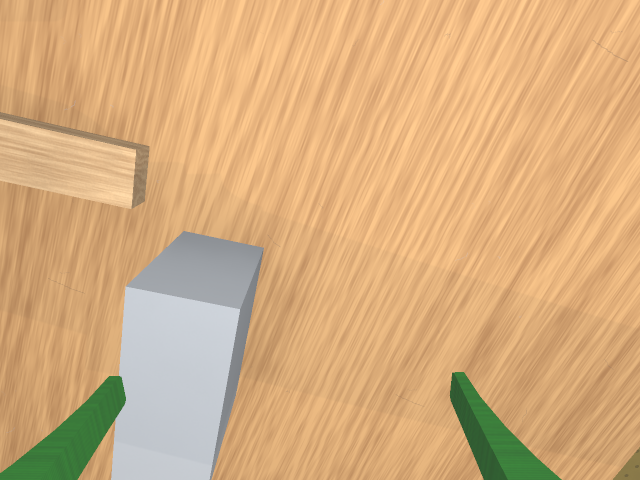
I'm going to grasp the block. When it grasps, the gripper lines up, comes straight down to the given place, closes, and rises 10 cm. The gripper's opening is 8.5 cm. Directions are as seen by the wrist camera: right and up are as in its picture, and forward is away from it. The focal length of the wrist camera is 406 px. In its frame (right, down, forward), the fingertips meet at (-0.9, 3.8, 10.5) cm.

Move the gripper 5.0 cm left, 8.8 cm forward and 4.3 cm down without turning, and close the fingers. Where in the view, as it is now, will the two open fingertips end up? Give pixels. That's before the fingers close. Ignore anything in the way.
(108, 410) and (285, 408)

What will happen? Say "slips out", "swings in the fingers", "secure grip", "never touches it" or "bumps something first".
secure grip

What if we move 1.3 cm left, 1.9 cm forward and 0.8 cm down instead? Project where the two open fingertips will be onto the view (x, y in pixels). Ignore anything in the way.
(113, 390) and (388, 387)

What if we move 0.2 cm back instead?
(118, 391) and (453, 387)

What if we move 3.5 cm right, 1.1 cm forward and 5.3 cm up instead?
(262, 188) and (558, 183)
